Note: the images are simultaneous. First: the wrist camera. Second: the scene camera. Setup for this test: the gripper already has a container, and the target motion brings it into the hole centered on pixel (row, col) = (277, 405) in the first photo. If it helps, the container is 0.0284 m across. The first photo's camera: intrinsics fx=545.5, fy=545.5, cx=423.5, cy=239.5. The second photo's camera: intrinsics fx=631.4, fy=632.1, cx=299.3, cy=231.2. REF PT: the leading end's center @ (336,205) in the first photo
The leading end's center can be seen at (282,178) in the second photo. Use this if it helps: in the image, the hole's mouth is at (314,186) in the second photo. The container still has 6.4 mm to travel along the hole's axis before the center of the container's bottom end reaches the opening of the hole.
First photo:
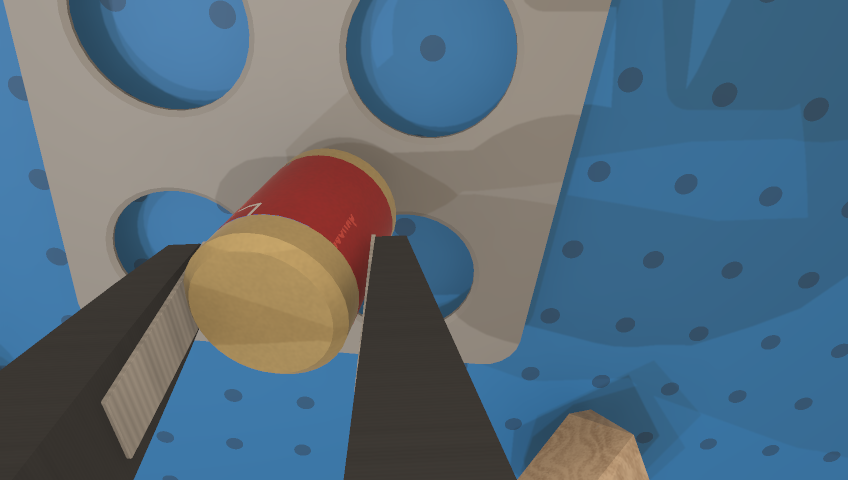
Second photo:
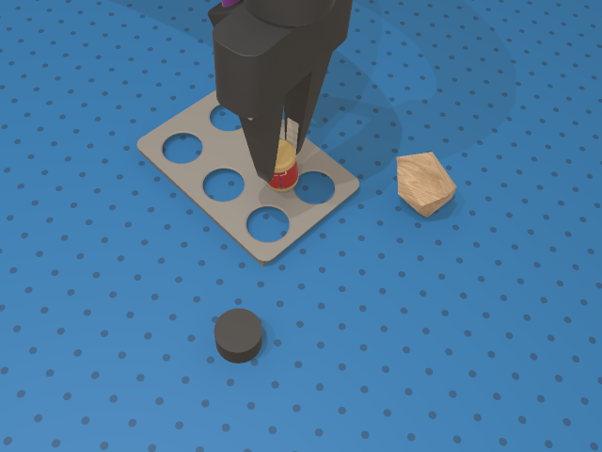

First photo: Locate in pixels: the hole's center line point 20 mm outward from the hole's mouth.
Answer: (403,327)
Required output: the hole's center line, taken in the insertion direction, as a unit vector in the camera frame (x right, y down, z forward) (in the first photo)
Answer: [-0.01, -0.50, 0.86]
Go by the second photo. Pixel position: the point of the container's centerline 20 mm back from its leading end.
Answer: (280,166)
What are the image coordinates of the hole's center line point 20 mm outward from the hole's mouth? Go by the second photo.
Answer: (316,172)
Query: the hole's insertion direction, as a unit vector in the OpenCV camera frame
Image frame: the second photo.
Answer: [-0.05, 0.54, 0.84]
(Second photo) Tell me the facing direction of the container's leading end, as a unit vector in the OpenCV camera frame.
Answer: [0.06, 0.43, 0.90]
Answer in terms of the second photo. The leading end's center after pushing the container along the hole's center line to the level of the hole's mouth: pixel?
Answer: (282,182)
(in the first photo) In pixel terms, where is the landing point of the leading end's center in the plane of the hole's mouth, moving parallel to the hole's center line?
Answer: (340,193)
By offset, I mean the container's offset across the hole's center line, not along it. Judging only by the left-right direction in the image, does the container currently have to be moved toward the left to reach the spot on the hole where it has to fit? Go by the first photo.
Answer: No
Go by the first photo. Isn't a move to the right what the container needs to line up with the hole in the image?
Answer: Yes
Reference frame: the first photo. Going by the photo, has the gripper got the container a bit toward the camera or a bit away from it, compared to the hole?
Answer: A bit toward the camera, 21 mm.
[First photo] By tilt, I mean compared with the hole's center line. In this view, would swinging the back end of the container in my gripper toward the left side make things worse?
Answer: Yes
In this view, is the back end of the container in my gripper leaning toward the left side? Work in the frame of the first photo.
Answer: Yes
